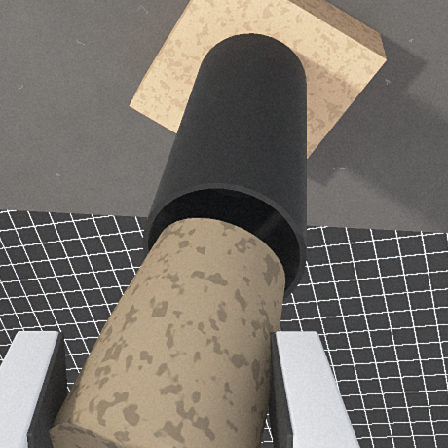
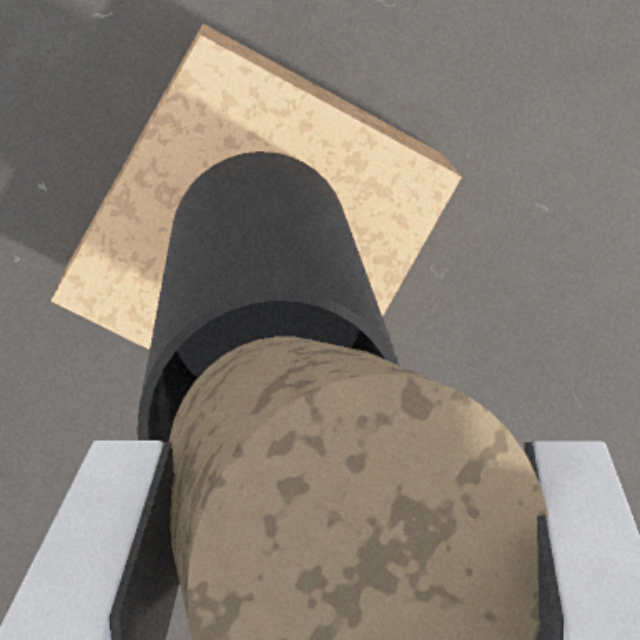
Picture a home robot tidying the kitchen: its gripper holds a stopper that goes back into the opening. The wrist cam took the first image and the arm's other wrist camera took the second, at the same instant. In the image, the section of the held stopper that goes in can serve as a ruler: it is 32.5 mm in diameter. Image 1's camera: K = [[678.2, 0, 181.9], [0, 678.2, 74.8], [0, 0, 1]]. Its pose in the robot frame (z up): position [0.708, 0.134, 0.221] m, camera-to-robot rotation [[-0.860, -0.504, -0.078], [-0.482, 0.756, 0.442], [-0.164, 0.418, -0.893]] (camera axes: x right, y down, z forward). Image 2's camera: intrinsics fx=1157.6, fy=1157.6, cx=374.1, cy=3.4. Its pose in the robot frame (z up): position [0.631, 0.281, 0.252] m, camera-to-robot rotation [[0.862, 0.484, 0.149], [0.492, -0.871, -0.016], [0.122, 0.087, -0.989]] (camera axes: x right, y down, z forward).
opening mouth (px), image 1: (222, 252)
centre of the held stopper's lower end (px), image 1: (219, 265)
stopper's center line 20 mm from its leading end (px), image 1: (189, 349)
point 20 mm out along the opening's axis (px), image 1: (211, 321)
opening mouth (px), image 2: (275, 423)
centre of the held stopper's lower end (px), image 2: (278, 449)
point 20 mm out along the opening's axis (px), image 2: (282, 501)
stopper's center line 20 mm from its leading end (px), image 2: (315, 494)
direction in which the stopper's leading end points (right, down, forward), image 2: [-0.28, 0.12, 0.95]
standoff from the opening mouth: 0.5 cm
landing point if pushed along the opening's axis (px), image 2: (276, 430)
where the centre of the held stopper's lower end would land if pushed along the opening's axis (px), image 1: (222, 249)
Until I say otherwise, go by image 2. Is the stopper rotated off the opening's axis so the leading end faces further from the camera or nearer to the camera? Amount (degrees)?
11° further
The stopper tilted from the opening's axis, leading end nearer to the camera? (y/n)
no
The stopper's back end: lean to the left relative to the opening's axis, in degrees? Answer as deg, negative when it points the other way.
-10
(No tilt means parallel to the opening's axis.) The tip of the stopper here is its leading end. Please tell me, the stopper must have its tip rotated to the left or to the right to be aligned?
To the right.
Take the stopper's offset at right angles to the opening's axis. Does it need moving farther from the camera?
No.
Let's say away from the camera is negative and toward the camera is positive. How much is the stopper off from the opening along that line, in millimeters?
-1 mm
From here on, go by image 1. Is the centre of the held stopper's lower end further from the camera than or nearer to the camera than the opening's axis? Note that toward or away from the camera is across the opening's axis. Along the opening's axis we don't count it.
nearer
